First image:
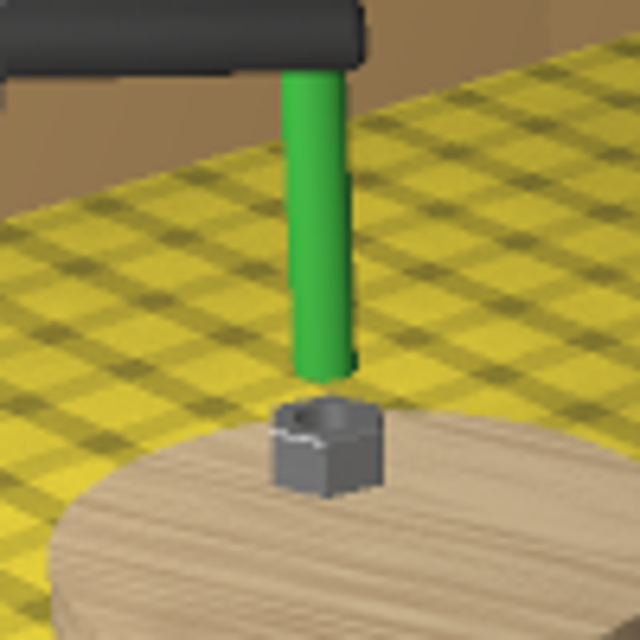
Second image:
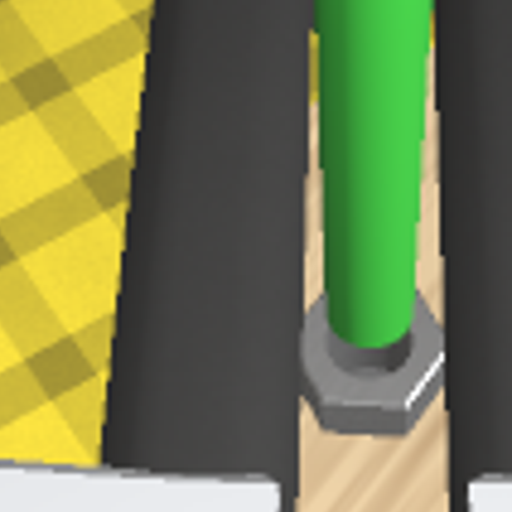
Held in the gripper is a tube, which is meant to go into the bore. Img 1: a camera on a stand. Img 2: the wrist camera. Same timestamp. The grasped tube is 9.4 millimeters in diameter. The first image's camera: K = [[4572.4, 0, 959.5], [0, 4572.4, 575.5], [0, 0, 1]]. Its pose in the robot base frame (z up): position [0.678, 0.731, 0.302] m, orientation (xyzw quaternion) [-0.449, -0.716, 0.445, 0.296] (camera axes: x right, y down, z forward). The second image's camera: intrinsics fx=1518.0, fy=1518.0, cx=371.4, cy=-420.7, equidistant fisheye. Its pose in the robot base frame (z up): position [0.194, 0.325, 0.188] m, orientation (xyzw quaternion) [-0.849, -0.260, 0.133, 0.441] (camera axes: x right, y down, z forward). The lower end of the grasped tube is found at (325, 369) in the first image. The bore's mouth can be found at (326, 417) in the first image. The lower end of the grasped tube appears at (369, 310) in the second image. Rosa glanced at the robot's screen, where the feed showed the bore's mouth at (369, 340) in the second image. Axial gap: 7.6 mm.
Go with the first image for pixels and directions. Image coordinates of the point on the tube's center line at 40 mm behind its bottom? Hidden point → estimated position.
(315, 113)
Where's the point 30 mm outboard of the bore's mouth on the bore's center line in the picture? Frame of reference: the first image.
(319, 228)
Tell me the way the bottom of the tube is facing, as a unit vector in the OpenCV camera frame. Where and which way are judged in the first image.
[-0.02, 0.90, 0.43]
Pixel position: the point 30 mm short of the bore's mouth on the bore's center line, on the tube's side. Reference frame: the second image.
(369, 206)
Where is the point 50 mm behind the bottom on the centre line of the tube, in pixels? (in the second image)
(372, 34)
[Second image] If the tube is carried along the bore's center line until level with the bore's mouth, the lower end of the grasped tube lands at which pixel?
(369, 340)
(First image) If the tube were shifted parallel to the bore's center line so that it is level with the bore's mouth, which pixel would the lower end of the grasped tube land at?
(327, 417)
